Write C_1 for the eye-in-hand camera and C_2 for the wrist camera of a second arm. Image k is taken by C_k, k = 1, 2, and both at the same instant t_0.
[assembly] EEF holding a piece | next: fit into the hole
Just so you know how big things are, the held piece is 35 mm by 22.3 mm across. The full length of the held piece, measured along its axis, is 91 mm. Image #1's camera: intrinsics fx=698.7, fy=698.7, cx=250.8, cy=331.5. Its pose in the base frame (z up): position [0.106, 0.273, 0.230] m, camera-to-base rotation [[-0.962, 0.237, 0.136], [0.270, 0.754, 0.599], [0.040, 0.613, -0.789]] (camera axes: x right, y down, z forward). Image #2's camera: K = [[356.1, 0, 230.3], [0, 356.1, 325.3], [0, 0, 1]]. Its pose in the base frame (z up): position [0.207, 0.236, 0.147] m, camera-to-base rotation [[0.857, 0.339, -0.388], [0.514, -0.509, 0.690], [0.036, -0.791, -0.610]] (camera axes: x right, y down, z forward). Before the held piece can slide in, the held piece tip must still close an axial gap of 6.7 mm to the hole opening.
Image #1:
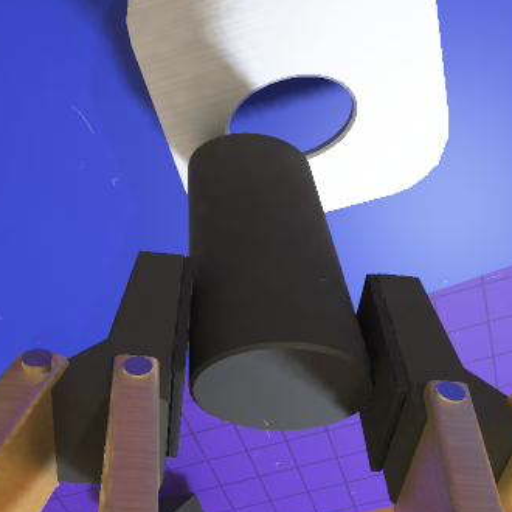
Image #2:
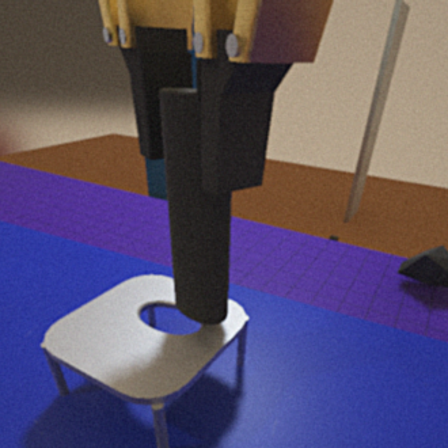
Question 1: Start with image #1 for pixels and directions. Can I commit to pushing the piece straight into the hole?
No. Turn the piece 23° counterclockwise, as seen from its rear end. Move the piece 14 mm right and 9 mm towards the camera. Then push it straight in.
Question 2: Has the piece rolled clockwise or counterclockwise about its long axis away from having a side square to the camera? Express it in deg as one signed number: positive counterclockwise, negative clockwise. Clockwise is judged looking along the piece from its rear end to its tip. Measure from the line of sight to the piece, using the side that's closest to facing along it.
-15
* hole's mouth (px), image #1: [291, 121]
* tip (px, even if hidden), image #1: [249, 169]
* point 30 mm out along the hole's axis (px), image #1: [301, 167]
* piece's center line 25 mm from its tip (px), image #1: [256, 213]
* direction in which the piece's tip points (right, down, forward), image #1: [-0.07, -0.63, 0.78]
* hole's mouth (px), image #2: [169, 316]
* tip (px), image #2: [201, 307]
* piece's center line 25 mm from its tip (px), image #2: [199, 262]
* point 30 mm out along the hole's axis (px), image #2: [165, 264]
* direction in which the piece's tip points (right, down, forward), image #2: [-0.03, 0.81, 0.58]
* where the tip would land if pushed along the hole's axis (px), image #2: [201, 318]
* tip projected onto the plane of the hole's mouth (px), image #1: [248, 159]
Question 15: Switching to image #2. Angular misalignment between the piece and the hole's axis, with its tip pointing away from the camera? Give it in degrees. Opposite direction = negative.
-2
